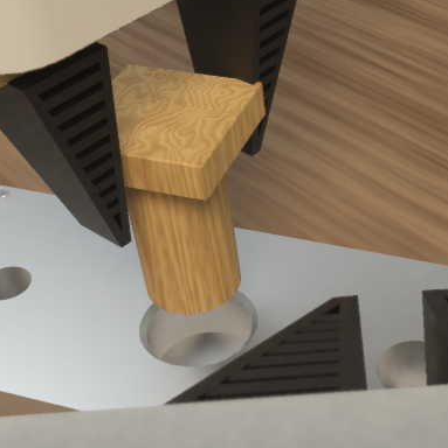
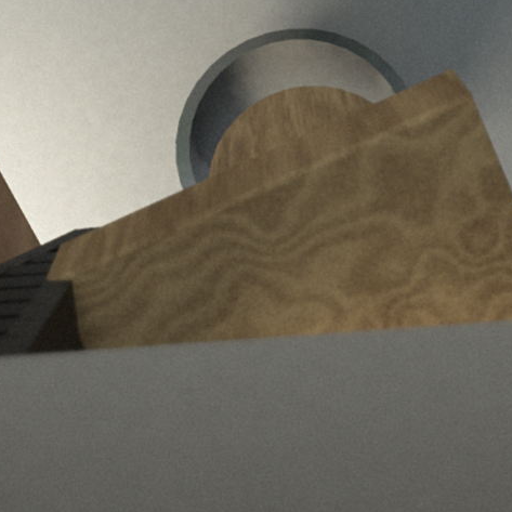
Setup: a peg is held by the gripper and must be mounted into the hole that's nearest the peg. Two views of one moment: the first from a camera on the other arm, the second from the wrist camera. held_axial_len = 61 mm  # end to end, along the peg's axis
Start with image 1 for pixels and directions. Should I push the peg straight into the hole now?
Yes. It's lined up and straight, so slide it straight in.
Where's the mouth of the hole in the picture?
(198, 323)
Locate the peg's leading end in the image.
(193, 281)
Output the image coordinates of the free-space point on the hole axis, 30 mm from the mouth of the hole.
(184, 252)
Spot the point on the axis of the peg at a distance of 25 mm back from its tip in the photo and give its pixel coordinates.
(181, 217)
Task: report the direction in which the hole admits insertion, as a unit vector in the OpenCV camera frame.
[0.04, 0.73, 0.68]
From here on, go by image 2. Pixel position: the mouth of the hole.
(299, 151)
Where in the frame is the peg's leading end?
(312, 187)
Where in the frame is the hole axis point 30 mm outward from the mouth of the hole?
(309, 213)
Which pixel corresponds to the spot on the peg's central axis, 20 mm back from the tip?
(320, 235)
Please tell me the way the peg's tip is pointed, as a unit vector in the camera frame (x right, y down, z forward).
[0.00, -0.31, 0.95]
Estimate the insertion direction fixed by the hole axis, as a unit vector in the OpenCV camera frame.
[0.00, -0.31, 0.95]
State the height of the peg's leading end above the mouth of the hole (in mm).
17.7
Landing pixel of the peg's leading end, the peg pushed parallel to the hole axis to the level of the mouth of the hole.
(306, 153)
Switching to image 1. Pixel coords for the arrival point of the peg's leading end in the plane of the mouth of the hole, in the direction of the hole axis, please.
(201, 322)
